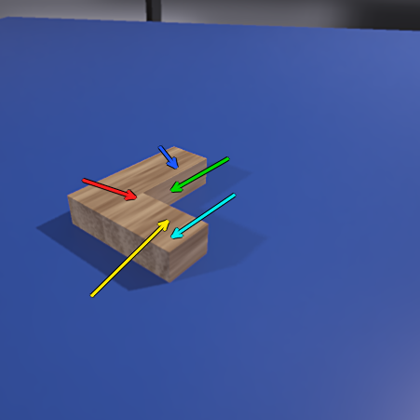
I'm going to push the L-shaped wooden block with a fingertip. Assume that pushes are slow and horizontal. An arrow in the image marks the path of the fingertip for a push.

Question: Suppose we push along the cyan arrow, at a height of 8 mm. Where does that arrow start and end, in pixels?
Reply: From [234, 195] to [173, 236]

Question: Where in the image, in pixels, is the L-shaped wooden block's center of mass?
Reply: [147, 202]

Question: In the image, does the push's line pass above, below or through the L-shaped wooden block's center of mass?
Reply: Below it

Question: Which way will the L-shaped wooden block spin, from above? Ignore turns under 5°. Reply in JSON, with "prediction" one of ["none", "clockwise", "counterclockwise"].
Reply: {"prediction": "clockwise"}
